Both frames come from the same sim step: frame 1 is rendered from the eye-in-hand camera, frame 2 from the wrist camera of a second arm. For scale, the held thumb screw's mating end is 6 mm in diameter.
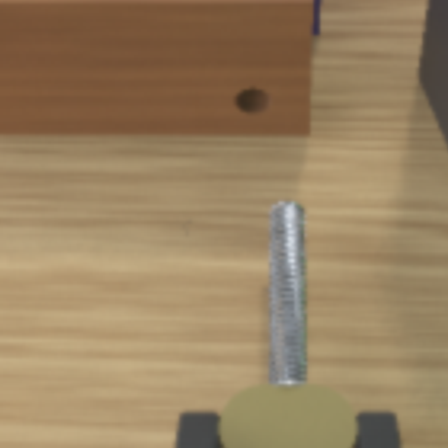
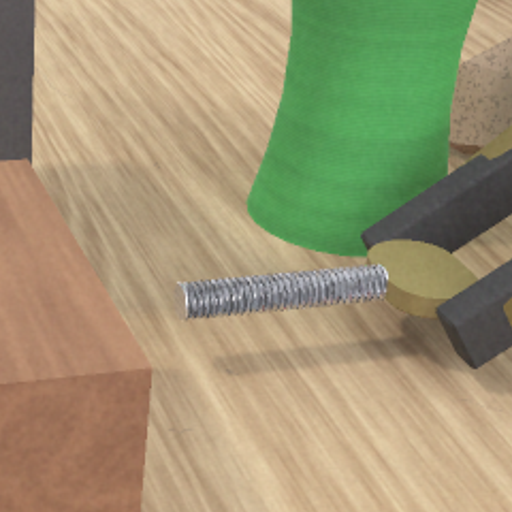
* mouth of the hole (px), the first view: (253, 101)
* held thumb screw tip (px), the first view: (287, 210)
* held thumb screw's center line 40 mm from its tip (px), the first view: (287, 434)
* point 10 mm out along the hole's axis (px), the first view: (252, 147)
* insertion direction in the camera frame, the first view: [0.00, -0.89, 0.46]
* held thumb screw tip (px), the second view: (179, 302)
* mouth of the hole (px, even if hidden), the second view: (40, 336)
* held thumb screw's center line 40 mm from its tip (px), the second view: (422, 278)
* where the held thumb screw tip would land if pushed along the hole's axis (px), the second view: (30, 316)
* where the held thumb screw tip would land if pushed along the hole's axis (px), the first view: (287, 101)
